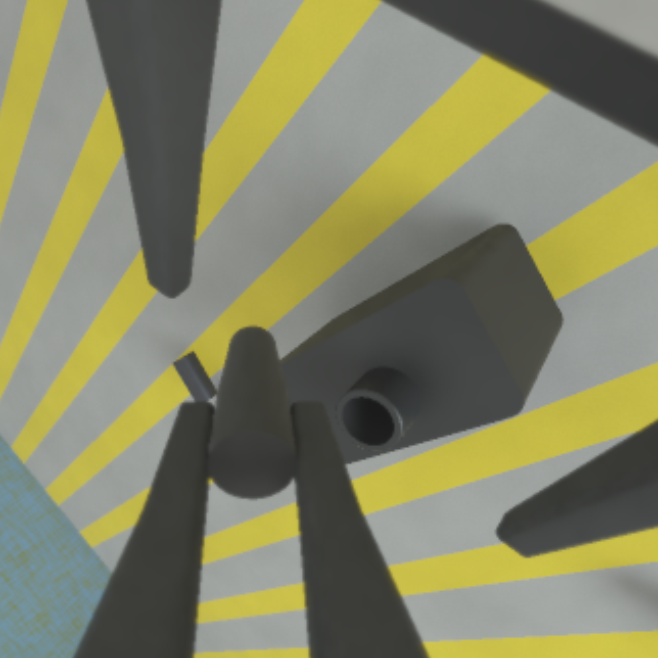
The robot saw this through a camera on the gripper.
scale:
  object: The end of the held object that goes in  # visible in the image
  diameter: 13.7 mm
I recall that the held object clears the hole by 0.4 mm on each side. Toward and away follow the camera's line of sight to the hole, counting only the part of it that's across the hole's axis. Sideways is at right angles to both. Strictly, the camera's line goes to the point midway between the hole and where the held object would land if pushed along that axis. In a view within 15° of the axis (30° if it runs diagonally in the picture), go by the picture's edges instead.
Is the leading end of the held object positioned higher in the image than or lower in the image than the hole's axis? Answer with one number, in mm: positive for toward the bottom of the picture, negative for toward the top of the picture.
-31.6

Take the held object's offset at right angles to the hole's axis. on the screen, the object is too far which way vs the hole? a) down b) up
b

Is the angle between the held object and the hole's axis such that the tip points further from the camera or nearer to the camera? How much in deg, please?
22 deg further

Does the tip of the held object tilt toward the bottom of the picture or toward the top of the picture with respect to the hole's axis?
up

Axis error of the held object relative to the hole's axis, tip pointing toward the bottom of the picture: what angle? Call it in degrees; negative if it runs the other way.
-27
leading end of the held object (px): (252, 347)
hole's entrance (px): (367, 421)
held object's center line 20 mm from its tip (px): (252, 396)
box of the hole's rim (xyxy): [342, 396, 394, 445]
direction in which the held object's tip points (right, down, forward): [0.00, -0.59, 0.80]
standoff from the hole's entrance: 20.2 mm
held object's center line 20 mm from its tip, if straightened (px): (195, 387)
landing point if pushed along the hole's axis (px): (298, 315)
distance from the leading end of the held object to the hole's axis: 32.4 mm
